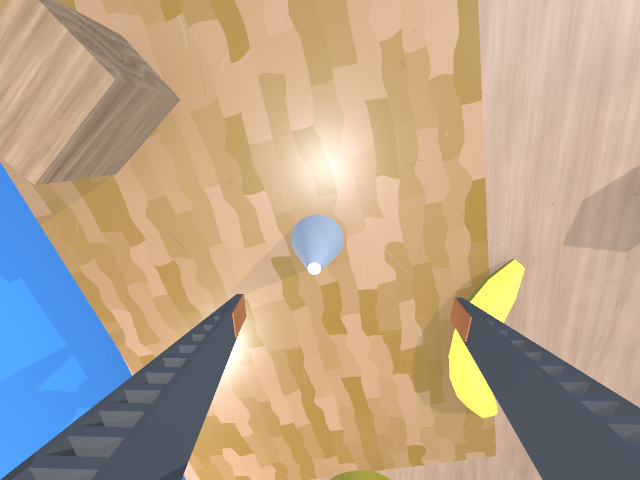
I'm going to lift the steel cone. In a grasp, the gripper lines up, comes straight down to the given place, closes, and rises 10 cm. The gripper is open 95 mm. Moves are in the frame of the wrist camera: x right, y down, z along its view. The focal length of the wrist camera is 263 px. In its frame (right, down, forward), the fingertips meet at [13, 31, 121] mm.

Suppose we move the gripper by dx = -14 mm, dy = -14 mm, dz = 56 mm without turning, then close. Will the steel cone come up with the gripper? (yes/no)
yes

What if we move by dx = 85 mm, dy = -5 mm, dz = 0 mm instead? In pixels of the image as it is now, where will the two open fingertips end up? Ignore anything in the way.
[427, 294] and [637, 297]

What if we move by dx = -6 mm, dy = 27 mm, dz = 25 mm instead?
[246, 343] and [417, 346]

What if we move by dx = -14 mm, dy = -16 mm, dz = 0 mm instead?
[215, 272] and [421, 274]

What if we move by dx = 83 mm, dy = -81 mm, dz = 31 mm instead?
[402, 154] and [569, 154]

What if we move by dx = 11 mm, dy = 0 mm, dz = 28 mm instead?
[279, 293] and [446, 295]

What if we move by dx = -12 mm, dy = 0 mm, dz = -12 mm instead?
[209, 313] and [438, 317]

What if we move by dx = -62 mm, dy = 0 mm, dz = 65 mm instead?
[183, 282] and [317, 284]
